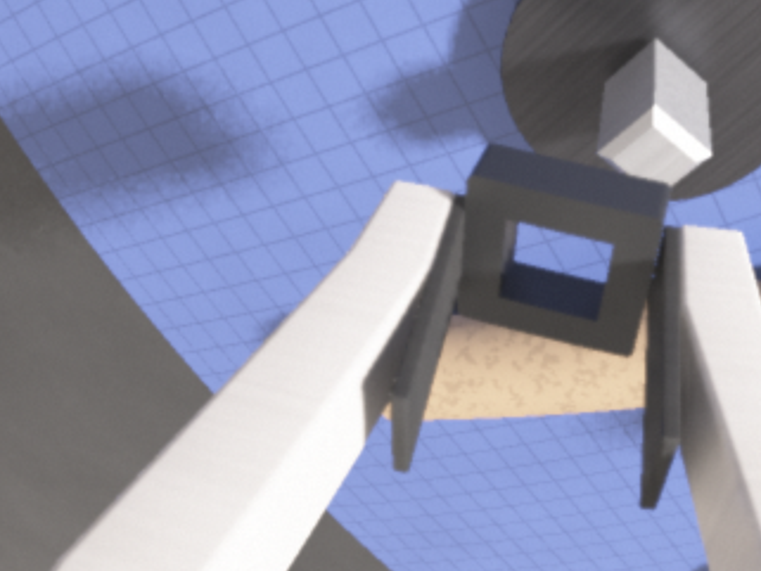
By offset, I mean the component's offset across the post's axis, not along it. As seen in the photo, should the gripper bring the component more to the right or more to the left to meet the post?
It should bring it more to the right.
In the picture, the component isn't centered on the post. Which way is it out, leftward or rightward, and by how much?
Leftward, 13 mm
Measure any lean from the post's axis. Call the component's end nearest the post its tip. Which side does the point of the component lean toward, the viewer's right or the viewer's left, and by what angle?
The viewer's right, 7°
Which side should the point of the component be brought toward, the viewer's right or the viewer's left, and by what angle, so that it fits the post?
The viewer's left, 7°
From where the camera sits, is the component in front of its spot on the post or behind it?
in front
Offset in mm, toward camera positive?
4 mm
